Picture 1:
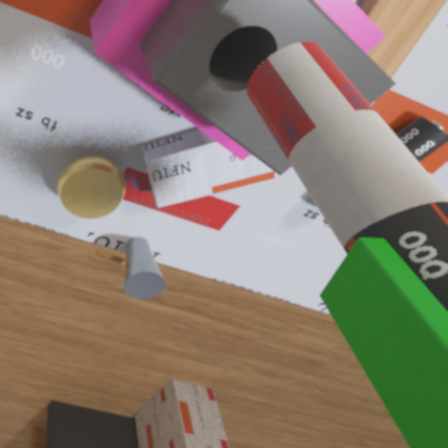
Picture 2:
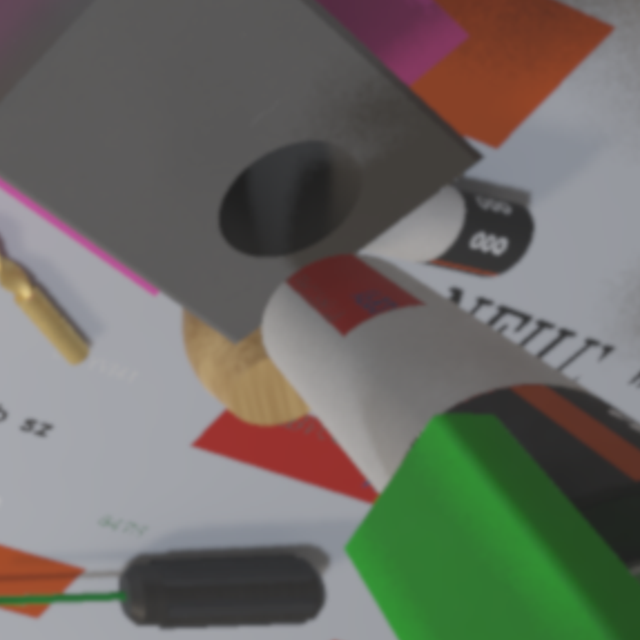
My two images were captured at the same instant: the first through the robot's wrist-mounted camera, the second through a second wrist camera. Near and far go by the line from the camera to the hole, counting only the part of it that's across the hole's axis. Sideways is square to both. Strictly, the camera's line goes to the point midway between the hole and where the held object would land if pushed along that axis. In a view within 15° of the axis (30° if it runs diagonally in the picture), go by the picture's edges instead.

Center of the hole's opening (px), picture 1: (242, 60)
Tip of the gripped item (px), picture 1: (283, 73)
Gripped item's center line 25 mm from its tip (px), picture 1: (336, 147)
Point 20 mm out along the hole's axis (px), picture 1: (266, 85)
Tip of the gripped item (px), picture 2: (339, 321)
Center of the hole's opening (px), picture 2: (288, 201)
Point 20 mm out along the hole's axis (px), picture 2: (352, 277)
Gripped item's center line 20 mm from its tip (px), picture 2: (398, 374)
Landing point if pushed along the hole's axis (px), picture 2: (268, 227)
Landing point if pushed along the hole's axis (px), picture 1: (251, 44)
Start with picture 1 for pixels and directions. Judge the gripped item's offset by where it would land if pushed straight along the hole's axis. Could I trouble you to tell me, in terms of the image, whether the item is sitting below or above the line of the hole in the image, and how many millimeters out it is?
Above, 4 mm
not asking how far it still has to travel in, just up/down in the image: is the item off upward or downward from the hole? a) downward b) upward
b
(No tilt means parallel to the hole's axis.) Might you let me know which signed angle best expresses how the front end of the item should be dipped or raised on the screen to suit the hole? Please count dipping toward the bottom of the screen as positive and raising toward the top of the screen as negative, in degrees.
+17°
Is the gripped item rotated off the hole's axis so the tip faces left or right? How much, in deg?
12° left
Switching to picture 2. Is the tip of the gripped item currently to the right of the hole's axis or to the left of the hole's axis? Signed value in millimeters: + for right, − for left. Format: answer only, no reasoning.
-4
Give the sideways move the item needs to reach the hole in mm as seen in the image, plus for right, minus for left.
+4 mm
